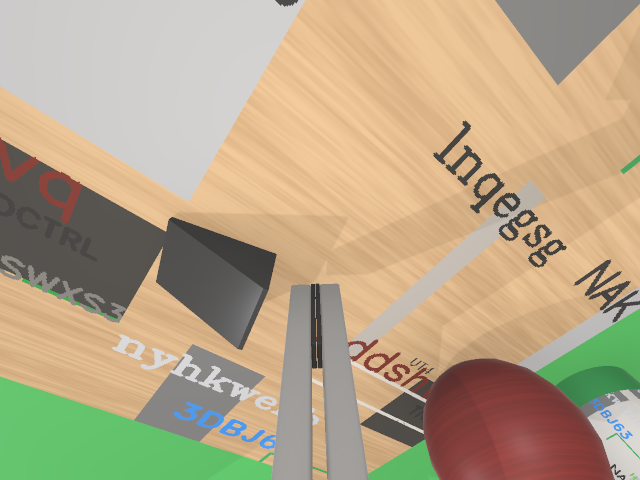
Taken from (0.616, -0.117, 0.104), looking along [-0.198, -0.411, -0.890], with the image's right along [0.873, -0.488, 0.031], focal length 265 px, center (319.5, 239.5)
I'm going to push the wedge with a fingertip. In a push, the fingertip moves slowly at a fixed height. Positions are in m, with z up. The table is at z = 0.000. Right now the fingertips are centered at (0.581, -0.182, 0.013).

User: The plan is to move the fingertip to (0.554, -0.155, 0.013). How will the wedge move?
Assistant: It slides, and turns counterclockwise by about 30° (seen from above).

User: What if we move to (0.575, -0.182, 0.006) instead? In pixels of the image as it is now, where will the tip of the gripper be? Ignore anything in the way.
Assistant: (303, 290)

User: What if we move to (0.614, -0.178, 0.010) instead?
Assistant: (381, 252)
